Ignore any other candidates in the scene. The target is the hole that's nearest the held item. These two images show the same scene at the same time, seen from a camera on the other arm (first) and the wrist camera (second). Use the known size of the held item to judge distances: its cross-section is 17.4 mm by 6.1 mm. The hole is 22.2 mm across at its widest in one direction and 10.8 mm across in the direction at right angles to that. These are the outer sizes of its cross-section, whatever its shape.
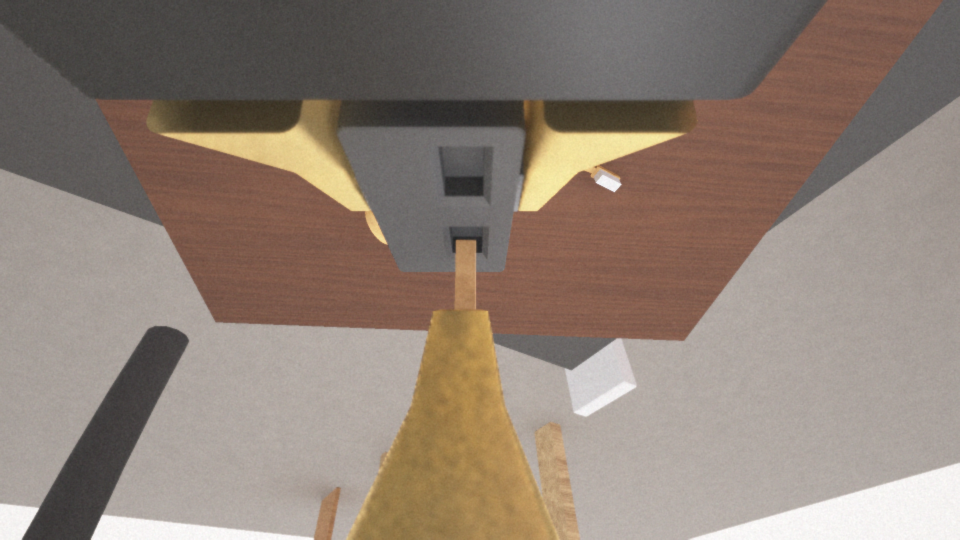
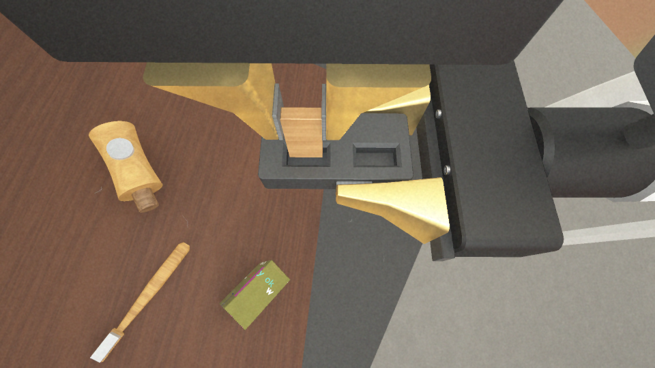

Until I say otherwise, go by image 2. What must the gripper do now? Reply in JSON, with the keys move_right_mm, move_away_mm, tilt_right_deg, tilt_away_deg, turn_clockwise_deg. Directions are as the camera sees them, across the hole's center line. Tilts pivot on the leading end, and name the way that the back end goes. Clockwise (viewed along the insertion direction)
{"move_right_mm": 0.0, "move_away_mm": 0.0, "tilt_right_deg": 0, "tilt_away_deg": 0, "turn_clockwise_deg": 0}
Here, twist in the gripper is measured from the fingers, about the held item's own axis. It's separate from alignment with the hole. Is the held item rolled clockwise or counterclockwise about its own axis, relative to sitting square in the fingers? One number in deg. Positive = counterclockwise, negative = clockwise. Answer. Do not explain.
0
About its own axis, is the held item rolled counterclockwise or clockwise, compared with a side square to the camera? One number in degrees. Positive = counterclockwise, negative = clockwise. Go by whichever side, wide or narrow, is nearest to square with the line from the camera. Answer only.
-8
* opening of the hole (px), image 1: (466, 244)
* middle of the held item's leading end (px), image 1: (466, 250)
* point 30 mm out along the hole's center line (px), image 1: (465, 331)
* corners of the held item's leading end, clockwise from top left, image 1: (457, 239), (473, 239), (474, 260), (459, 260)
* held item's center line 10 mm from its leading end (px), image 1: (466, 278)
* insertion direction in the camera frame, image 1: [0.00, -0.93, 0.37]
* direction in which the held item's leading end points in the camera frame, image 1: [0.00, -0.93, 0.37]
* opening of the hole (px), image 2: (306, 154)
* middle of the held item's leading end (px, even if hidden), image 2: (306, 152)
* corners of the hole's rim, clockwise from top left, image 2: (286, 145), (326, 145), (326, 163), (285, 163)
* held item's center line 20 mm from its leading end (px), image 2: (303, 133)
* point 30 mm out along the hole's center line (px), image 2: (302, 124)
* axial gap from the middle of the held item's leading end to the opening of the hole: 2 mm
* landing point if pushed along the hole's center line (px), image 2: (306, 154)
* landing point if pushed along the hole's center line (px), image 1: (466, 244)
